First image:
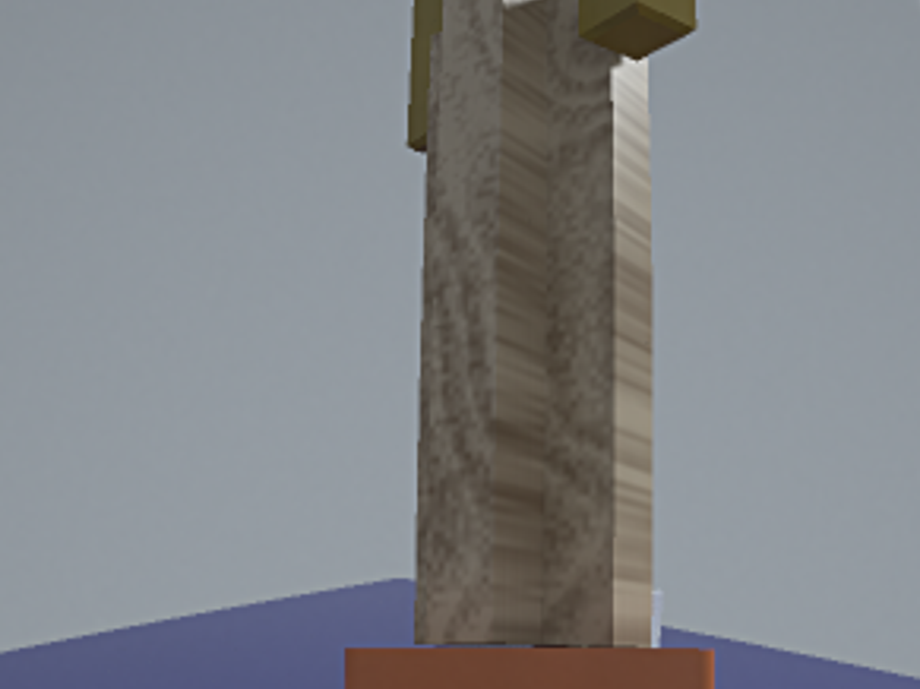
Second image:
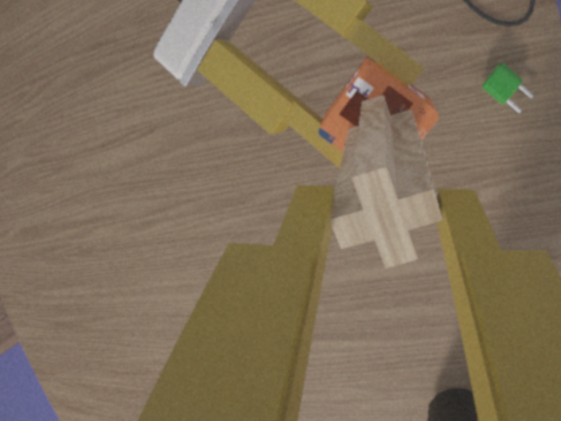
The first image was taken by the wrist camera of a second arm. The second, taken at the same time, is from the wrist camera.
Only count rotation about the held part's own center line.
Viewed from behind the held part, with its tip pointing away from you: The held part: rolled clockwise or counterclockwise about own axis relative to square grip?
Counterclockwise

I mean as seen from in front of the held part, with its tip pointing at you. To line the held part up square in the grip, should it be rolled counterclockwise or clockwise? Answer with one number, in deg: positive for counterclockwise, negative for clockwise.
19

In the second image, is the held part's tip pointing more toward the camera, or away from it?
Away
